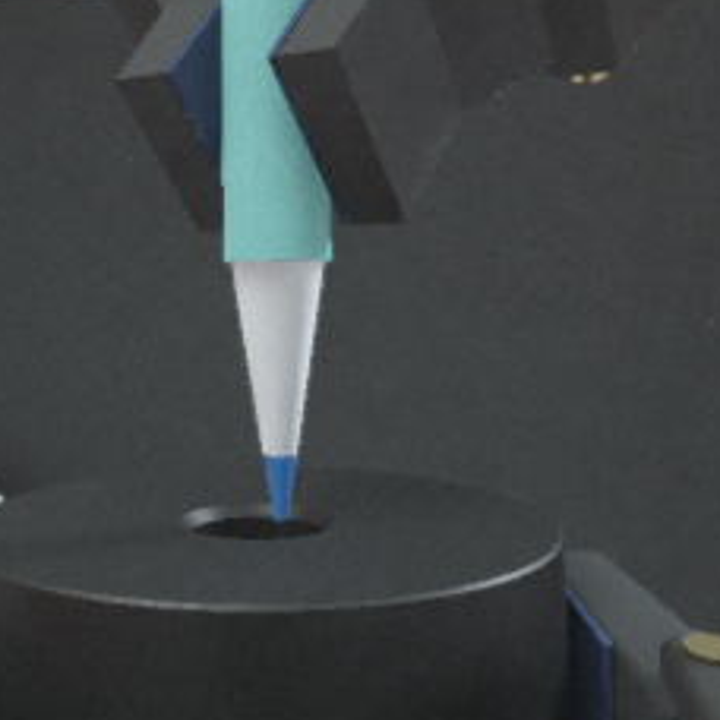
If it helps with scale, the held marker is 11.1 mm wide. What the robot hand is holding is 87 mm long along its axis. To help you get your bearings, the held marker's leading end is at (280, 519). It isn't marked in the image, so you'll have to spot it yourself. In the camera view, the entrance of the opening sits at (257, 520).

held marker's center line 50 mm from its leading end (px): (274, 33)
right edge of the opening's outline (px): (325, 520)
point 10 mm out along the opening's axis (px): (257, 418)
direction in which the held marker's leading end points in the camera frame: [0.01, 0.99, -0.14]
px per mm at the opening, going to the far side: 2.3
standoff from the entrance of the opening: 0.2 mm
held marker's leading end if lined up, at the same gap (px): (257, 518)
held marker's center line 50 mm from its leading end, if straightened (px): (278, 33)
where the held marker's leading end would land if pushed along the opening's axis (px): (280, 521)
